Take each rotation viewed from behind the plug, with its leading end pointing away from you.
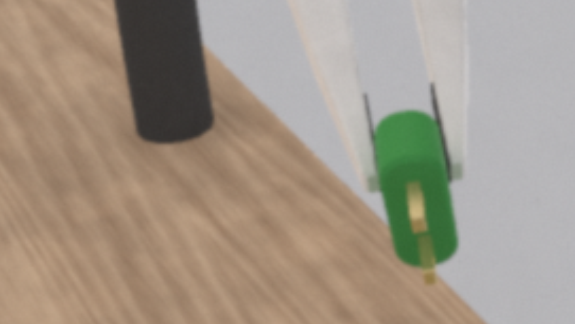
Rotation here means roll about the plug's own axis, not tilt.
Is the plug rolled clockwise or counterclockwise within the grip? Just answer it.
clockwise
